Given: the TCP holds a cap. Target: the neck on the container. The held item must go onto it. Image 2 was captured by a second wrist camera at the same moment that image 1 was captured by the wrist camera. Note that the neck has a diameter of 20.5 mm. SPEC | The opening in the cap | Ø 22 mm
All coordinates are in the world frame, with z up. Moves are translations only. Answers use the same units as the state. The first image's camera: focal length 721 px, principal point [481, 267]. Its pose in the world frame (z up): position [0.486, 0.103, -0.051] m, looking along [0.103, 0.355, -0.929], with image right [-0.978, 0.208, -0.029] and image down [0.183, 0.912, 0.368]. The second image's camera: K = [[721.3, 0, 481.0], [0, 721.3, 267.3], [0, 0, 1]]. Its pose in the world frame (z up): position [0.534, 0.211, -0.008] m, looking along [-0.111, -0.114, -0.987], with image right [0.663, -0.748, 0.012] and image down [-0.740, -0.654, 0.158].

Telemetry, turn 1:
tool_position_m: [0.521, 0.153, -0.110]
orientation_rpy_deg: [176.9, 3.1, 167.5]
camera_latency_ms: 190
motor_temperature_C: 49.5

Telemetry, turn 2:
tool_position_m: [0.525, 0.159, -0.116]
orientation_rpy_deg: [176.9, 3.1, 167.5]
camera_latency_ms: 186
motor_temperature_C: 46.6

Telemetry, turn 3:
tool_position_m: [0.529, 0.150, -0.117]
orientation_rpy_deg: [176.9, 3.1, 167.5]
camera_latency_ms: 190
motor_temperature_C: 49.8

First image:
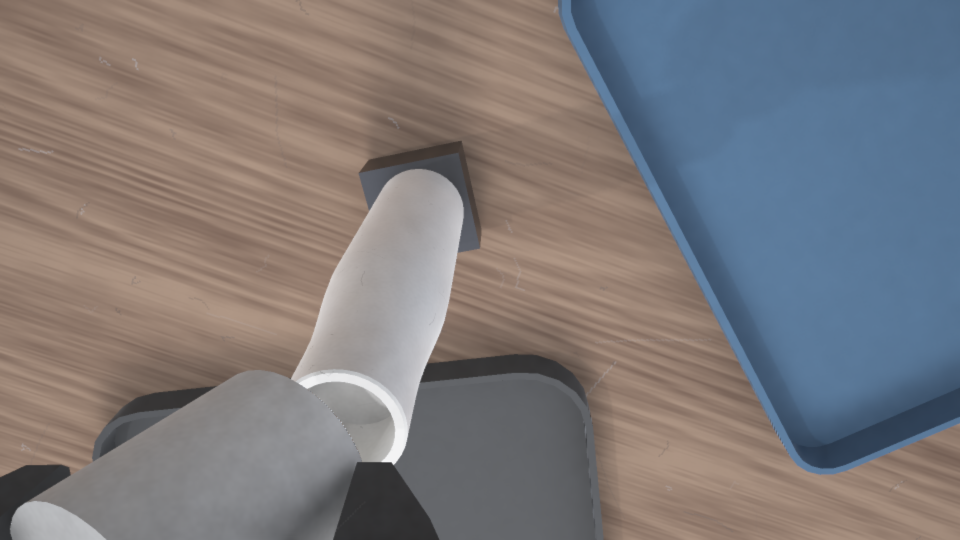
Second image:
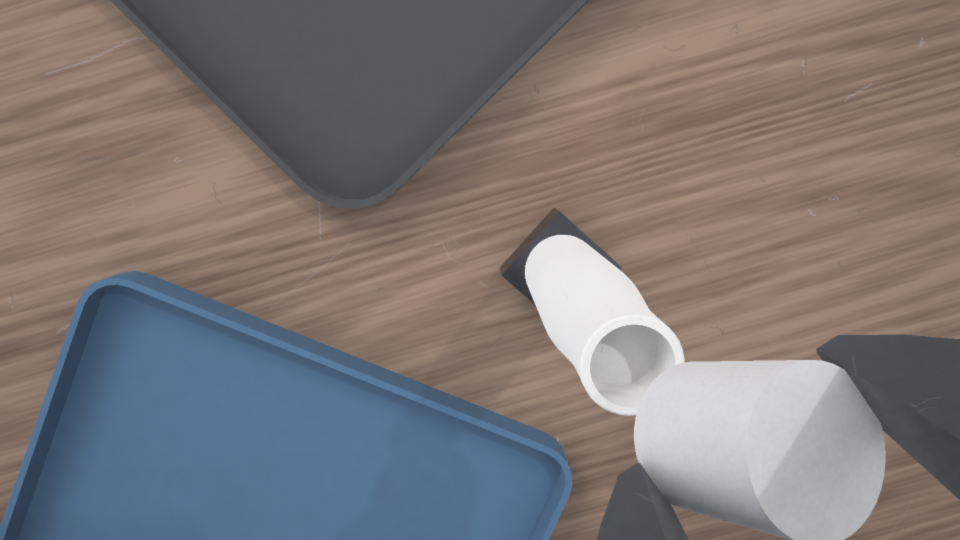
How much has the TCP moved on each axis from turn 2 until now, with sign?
[0.004, -0.009, -0.001]
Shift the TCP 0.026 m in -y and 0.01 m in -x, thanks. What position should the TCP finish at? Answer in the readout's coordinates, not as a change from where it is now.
[0.519, 0.124, -0.117]
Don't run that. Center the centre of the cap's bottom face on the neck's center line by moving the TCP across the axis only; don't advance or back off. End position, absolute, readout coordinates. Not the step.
[0.529, 0.159, -0.117]
